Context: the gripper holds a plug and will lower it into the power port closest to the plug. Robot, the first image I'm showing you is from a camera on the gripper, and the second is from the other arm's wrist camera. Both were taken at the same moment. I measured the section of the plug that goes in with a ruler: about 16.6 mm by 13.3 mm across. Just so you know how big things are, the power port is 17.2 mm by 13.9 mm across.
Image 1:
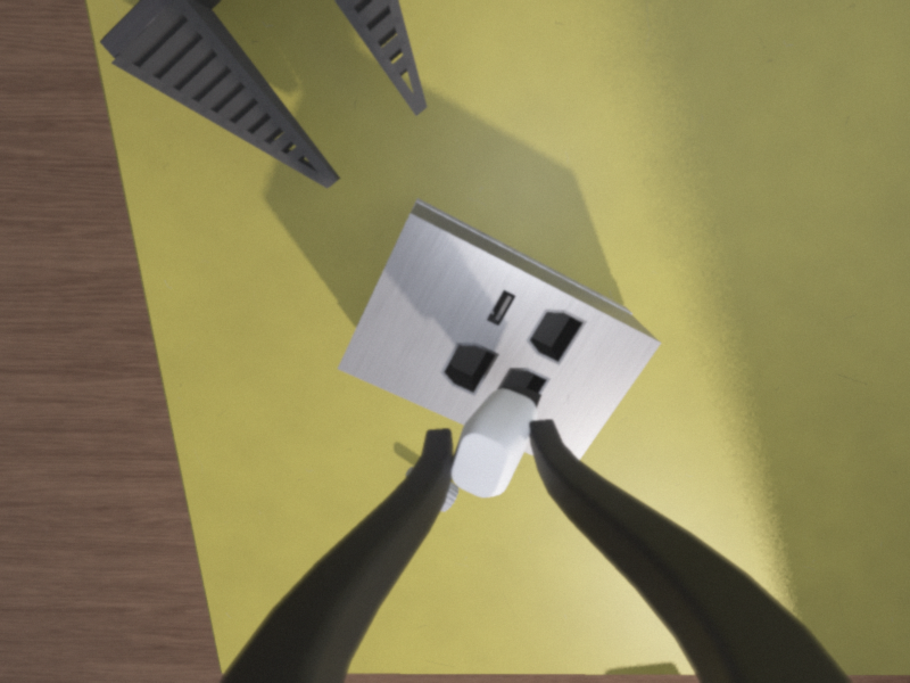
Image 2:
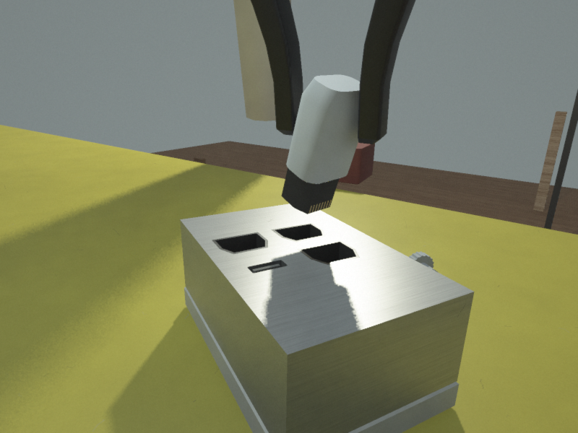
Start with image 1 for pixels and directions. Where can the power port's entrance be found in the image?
(519, 390)
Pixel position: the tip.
(516, 408)
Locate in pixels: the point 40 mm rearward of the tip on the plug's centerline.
(486, 454)
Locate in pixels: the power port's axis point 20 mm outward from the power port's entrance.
(527, 417)
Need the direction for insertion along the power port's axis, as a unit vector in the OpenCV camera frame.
[-0.02, -0.36, 0.93]
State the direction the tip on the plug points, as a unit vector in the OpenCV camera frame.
[0.31, -0.20, 0.93]
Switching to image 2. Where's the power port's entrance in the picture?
(301, 232)
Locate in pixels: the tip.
(308, 201)
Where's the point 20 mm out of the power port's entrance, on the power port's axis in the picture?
(302, 184)
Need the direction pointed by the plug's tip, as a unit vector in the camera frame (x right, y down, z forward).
[-0.20, 0.78, 0.60]
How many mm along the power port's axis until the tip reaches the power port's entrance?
13.7 mm
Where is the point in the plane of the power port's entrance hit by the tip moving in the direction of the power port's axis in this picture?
(306, 233)
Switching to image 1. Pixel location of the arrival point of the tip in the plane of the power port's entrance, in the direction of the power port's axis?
(512, 390)
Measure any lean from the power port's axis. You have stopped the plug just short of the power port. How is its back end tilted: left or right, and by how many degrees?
Left, 16°
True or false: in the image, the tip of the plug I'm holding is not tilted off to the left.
True
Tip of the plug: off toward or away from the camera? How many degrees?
Away, 14°
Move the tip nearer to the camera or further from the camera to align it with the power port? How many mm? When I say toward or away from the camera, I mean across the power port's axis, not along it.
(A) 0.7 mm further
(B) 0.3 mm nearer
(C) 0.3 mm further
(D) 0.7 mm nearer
A
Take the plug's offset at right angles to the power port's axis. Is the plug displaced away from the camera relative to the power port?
No
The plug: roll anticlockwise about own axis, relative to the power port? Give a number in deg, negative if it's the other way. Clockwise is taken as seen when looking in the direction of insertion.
11
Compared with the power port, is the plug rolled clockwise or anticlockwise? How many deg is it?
Anticlockwise, 11 degrees
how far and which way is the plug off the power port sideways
2.7 mm left
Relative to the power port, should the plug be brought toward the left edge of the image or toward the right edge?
It should be brought toward the right edge.
